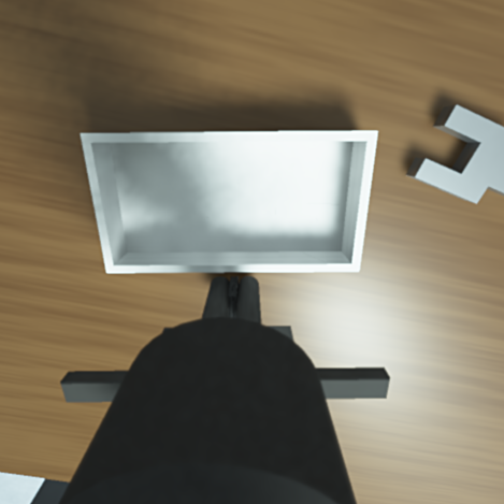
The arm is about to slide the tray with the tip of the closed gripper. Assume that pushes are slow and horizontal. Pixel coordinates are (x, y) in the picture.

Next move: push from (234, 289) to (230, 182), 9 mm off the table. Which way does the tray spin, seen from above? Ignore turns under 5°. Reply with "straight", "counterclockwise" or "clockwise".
straight
